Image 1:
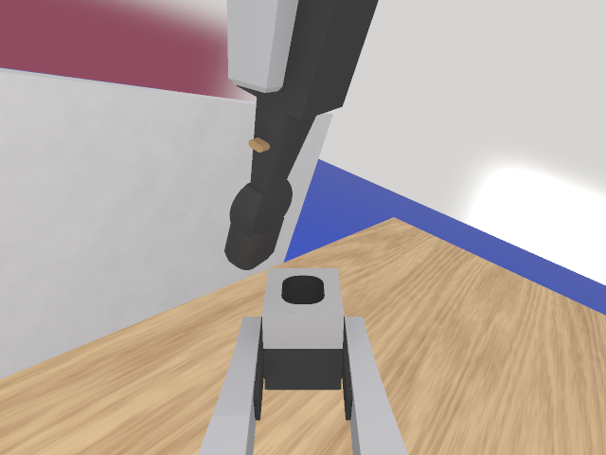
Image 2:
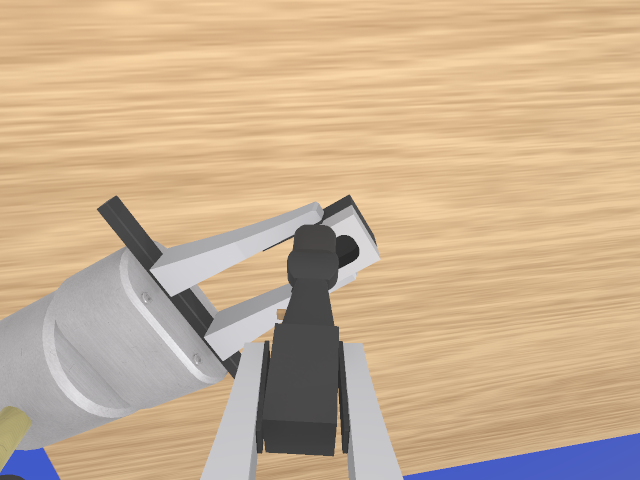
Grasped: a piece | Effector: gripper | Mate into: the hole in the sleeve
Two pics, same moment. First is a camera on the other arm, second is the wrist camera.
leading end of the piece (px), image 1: (248, 255)
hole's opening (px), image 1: (303, 289)
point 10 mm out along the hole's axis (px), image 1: (303, 255)
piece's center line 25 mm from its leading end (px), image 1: (270, 172)
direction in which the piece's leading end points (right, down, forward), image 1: [-0.27, 0.79, 0.56]
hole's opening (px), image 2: (337, 253)
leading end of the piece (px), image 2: (315, 233)
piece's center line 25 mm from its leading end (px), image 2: (311, 291)
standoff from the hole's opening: 10 mm
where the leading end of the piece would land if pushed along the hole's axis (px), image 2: (315, 222)
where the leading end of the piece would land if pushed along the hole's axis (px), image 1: (250, 290)
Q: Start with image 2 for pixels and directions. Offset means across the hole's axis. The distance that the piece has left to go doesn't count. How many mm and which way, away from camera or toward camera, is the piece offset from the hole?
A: 12 mm toward the camera.
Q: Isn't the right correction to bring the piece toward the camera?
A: No
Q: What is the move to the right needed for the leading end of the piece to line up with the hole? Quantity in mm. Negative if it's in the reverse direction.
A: 7
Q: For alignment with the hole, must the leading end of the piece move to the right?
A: yes
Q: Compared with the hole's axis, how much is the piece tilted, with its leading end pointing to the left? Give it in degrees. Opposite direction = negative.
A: -3.8
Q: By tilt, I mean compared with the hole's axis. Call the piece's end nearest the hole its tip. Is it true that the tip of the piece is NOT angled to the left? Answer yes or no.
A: yes
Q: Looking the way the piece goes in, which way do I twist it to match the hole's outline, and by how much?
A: Counterclockwise, 32.4°
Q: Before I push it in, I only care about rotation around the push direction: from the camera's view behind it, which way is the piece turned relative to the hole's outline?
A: Clockwise
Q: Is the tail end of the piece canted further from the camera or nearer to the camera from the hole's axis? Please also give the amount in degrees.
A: 19.8 degrees further
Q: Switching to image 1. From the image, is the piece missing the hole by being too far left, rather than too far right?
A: Yes
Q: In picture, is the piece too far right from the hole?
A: No
